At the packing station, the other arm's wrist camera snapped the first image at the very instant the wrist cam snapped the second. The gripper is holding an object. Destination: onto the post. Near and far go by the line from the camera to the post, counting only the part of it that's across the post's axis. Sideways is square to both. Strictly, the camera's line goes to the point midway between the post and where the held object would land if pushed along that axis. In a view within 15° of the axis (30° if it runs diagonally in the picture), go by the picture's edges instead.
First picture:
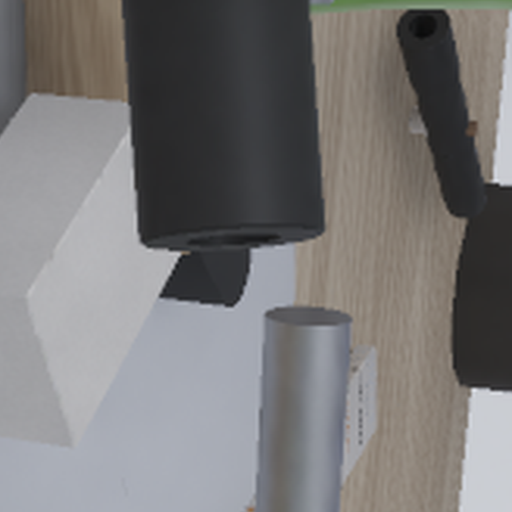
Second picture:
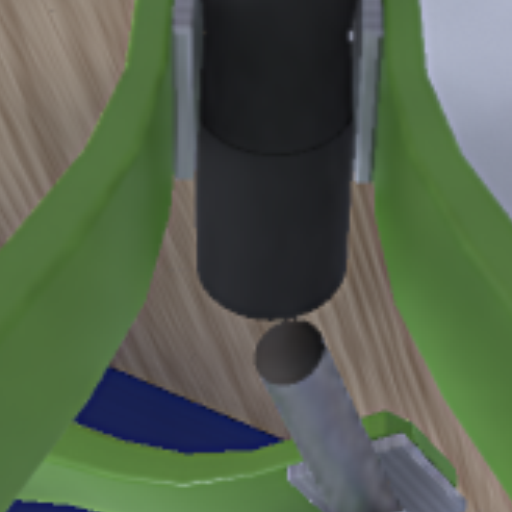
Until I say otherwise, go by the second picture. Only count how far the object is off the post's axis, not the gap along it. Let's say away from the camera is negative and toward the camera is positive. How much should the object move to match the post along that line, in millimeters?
+5.6 mm
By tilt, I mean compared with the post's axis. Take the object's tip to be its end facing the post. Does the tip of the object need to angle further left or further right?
Further right
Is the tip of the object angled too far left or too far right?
Too far left
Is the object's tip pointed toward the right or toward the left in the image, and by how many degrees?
Toward the left, 18°
